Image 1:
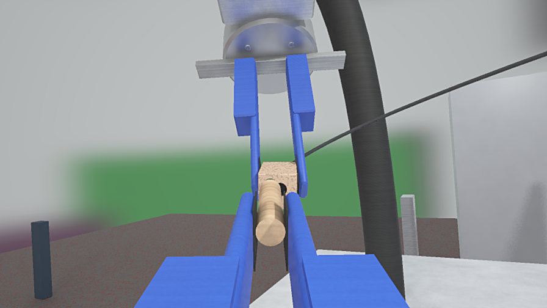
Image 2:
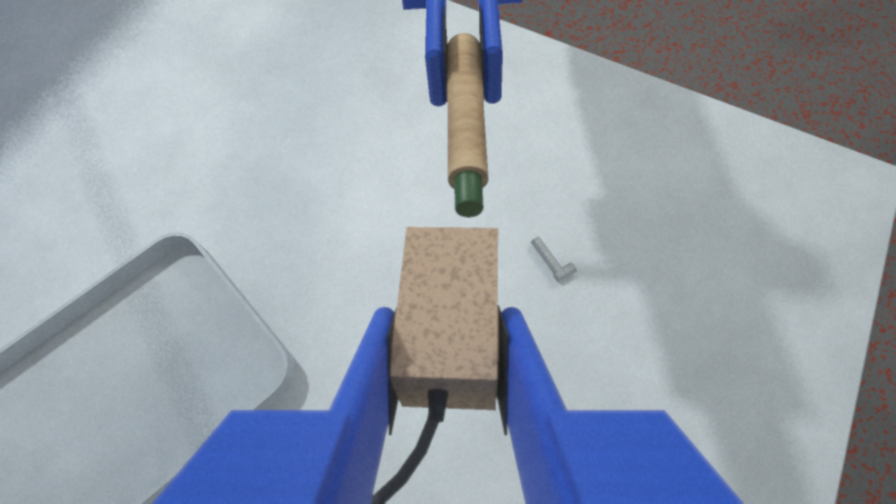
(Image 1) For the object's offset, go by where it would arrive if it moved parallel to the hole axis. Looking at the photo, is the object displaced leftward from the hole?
Yes
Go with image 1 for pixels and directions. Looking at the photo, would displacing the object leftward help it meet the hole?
No
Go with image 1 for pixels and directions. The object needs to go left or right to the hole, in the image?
Right
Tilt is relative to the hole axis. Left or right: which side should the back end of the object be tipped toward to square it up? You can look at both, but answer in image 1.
Left
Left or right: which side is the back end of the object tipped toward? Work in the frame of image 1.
Right
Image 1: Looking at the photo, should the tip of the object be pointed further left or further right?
It should be pointed further right.
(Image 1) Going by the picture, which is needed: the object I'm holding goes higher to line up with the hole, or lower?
lower
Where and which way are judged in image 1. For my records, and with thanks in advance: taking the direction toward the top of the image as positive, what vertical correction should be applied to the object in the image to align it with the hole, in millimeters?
-5 mm
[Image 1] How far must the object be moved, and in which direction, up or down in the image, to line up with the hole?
5 mm down
